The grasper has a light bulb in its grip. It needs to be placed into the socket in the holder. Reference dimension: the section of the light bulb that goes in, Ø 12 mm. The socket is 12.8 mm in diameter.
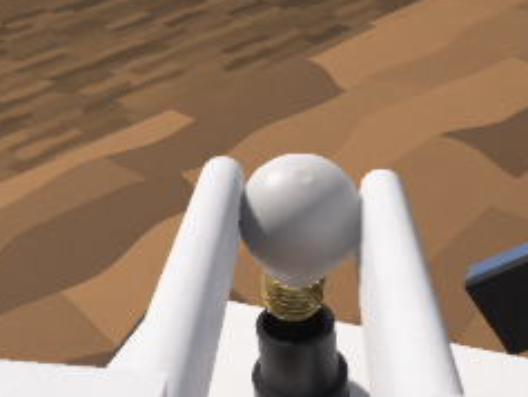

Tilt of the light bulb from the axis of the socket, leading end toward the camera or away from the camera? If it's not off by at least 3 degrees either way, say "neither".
away

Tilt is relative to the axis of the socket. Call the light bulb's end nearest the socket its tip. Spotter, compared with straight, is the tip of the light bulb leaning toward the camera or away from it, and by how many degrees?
Away from the camera, 21°

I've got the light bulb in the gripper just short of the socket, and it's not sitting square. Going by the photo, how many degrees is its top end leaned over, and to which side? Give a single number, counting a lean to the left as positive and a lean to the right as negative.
-6°

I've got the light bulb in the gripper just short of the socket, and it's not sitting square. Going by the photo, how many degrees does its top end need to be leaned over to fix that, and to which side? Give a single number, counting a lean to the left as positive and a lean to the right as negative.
6°

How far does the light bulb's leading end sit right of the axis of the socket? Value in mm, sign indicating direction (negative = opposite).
0.0
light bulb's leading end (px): (292, 295)
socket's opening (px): (295, 320)
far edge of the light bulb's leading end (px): (291, 269)
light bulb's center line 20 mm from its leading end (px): (298, 233)
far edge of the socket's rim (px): (292, 300)
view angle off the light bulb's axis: 32 degrees
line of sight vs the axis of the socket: 51 degrees
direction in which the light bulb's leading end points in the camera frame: [-0.05, 0.66, 0.75]
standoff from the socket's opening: 6.3 mm
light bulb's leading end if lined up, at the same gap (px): (292, 294)
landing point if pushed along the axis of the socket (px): (294, 321)
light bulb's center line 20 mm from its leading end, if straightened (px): (283, 206)
